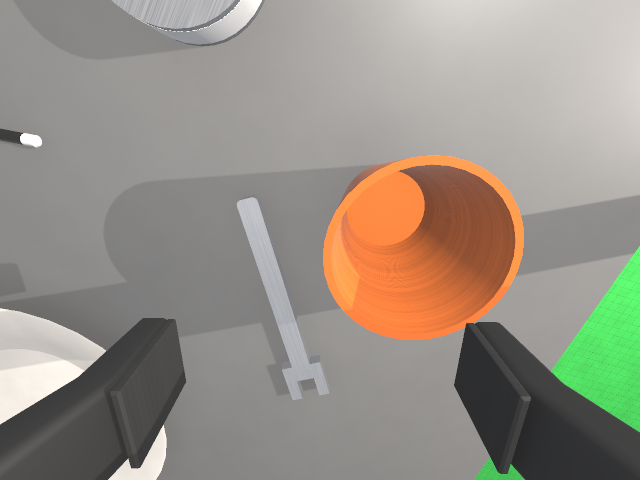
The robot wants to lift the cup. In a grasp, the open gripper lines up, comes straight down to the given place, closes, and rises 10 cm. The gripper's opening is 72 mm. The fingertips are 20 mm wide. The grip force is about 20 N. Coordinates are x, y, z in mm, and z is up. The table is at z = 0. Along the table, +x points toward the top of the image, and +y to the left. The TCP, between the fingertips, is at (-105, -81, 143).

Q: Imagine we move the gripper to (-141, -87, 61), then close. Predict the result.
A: A finger hits the cup on the way in.

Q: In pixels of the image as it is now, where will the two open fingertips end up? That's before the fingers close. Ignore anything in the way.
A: (266, 304) and (399, 306)
